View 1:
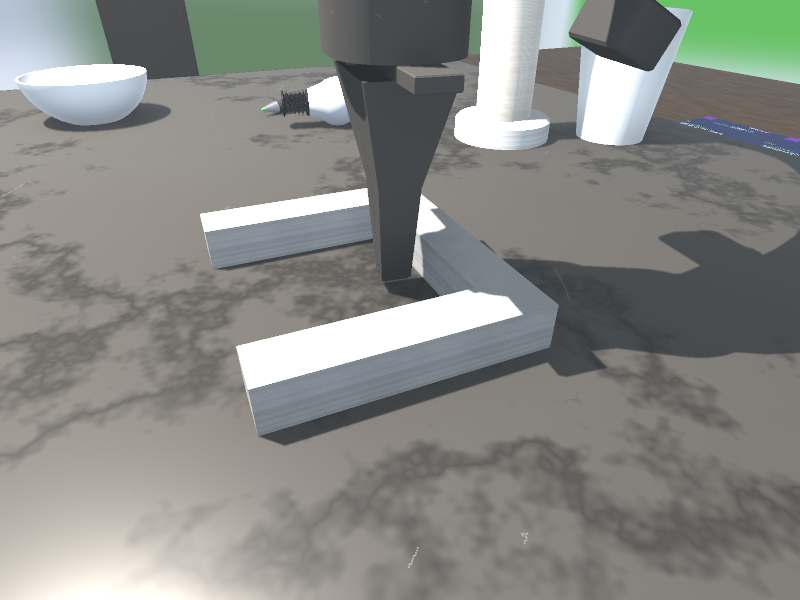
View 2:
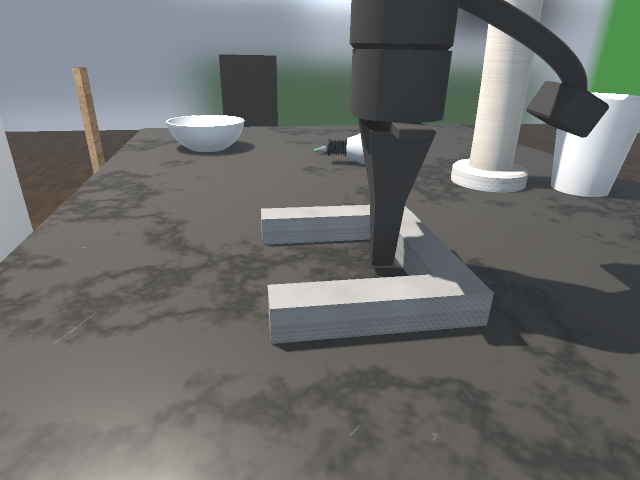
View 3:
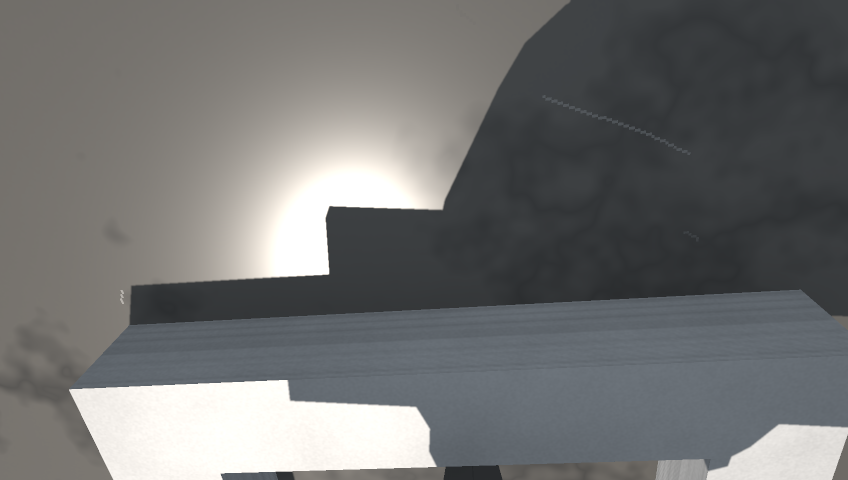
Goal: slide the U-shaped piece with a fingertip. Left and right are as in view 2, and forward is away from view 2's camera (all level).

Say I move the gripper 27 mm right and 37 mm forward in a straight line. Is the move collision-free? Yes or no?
No
